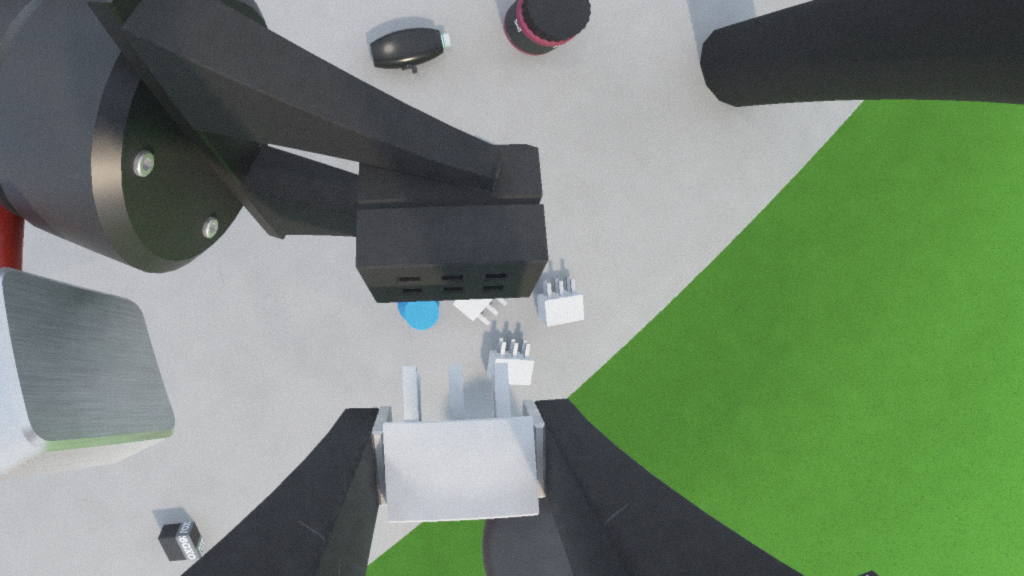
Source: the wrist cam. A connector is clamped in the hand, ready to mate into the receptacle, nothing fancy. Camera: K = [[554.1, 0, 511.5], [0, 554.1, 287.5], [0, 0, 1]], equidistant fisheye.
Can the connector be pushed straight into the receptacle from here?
Yes. It's lined up and straight, so slide it straight in.

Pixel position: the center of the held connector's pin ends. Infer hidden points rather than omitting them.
[455, 368]

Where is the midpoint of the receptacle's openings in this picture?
[452, 285]

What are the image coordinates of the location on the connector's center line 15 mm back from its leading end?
[459, 450]

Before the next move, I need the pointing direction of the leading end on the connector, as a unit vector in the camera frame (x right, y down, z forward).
[-0.06, -0.96, 0.26]

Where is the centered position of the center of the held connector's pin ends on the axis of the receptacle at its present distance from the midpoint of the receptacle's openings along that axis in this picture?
[456, 367]

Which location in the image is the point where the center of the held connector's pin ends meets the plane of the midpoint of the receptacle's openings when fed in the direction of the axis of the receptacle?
[451, 285]
